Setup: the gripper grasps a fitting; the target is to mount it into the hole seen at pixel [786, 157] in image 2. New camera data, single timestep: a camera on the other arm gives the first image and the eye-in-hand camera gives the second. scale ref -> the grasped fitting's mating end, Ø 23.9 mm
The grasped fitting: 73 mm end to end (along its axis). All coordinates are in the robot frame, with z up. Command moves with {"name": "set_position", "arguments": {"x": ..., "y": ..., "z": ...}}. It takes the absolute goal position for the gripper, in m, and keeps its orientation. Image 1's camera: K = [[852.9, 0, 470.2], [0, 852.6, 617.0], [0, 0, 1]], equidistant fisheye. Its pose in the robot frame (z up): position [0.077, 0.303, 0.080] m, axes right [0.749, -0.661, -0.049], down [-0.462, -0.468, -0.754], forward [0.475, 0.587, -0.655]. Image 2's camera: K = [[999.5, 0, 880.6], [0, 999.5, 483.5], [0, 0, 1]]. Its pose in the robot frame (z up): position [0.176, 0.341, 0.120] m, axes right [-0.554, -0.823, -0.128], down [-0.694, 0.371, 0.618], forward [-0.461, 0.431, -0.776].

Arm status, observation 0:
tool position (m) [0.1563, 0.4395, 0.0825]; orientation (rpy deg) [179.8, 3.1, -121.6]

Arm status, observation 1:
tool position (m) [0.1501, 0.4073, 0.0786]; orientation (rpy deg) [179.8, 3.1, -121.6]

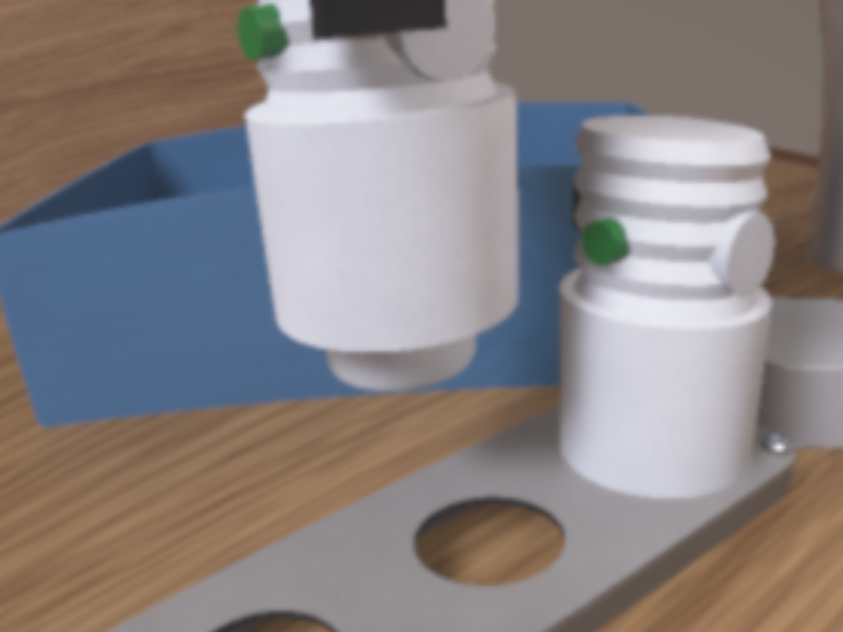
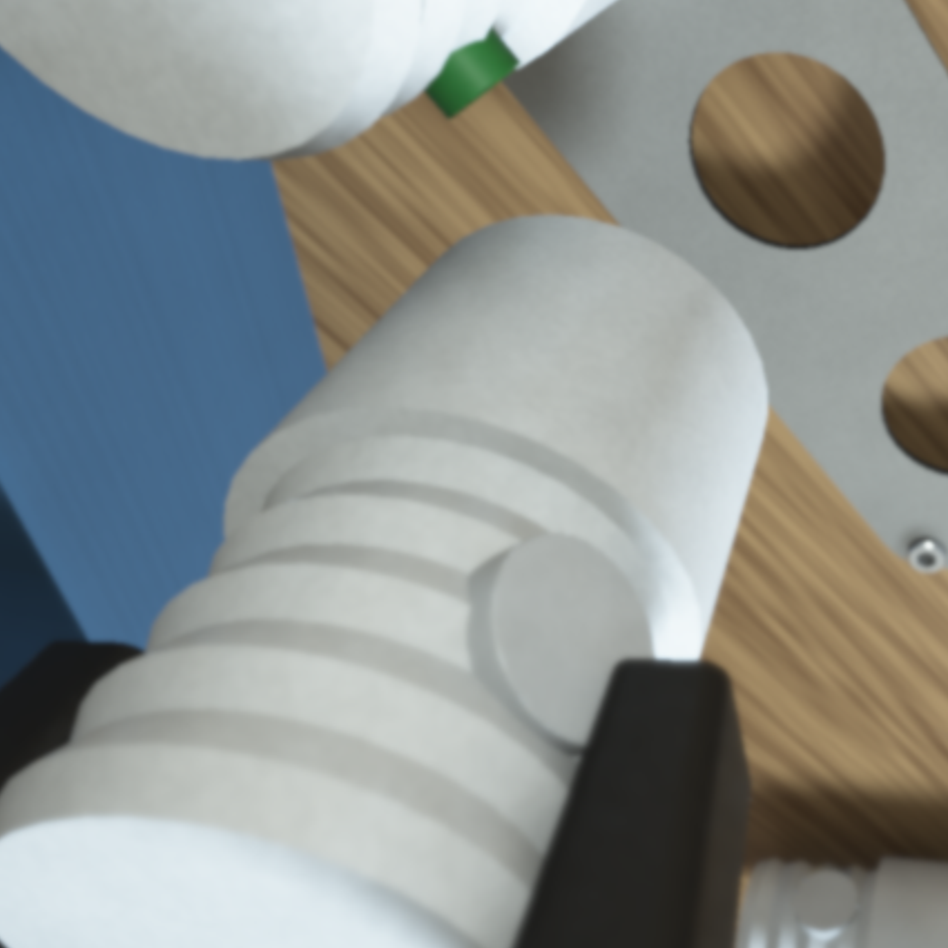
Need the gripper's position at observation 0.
[0.1563, 0.4395, 0.0825]
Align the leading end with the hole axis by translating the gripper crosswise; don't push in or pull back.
{"name": "set_position", "arguments": {"x": 0.1512, "y": 0.3890, "z": 0.0786}}
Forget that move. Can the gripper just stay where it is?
{"name": "set_position", "arguments": {"x": 0.1501, "y": 0.4073, "z": 0.0786}}
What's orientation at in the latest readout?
[179.8, 3.1, -121.6]
